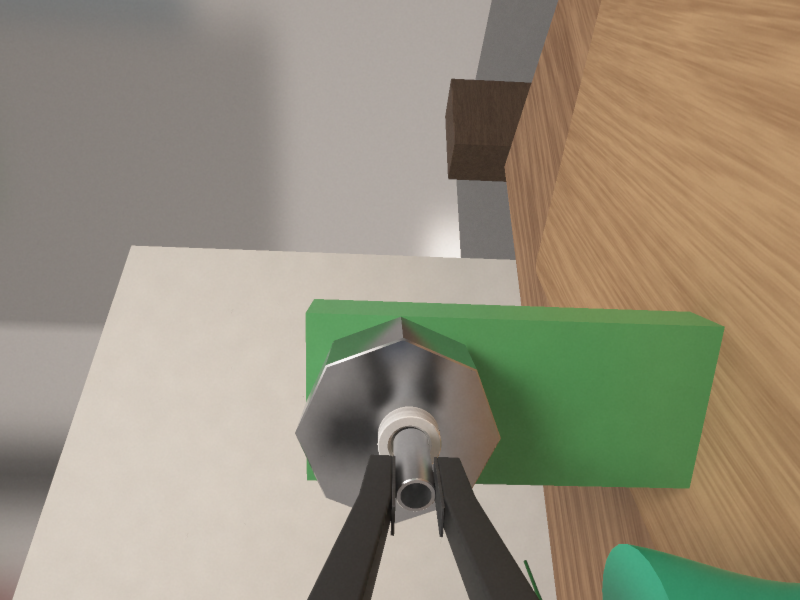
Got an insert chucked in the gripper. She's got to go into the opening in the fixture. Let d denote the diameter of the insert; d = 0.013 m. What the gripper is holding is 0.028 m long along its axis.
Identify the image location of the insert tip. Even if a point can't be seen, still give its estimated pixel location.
[410, 443]
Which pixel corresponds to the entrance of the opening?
[409, 445]
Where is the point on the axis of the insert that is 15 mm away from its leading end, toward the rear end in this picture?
[413, 469]
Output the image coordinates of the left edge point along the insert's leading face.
[393, 445]
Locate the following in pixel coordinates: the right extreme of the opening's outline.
[428, 443]
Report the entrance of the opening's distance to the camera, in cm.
19.3 cm
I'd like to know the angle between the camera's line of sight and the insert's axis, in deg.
36
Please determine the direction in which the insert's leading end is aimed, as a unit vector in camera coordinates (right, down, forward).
[-0.04, -0.34, 0.94]
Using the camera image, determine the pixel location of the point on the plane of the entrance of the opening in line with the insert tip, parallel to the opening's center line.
[410, 437]
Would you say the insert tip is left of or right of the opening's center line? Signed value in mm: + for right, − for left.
+0.5
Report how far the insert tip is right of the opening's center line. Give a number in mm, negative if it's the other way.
+0.5
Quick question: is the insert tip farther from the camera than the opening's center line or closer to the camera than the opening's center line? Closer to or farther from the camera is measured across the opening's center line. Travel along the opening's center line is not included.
closer
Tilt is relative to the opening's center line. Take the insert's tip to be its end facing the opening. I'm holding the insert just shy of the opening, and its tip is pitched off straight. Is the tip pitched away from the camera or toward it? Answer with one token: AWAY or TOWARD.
TOWARD
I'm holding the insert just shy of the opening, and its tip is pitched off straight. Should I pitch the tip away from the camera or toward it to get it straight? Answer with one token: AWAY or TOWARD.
AWAY
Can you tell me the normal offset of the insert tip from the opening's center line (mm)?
3.3
